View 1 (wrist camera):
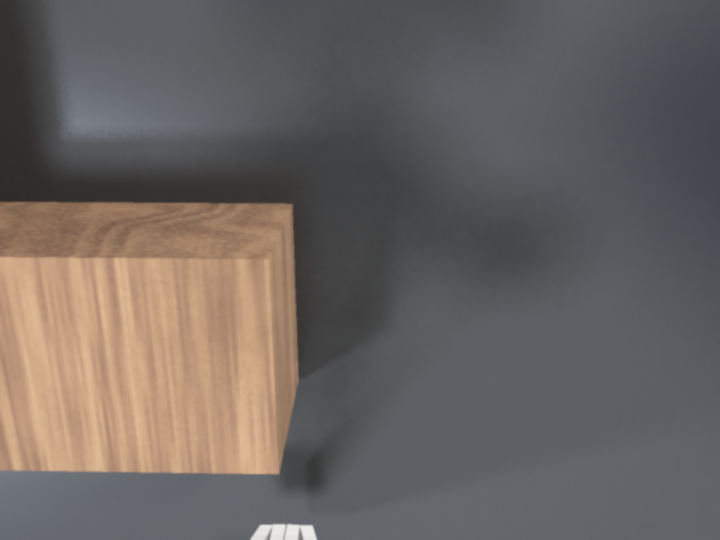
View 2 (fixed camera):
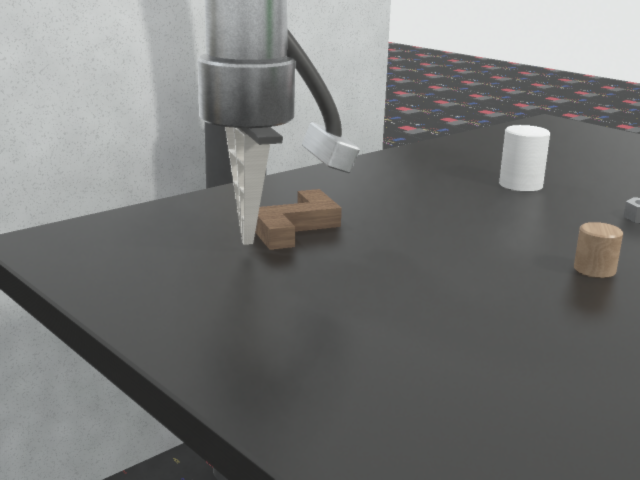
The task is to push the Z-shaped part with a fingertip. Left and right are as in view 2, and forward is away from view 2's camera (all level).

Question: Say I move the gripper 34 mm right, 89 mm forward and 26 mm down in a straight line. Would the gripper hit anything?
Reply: Yes
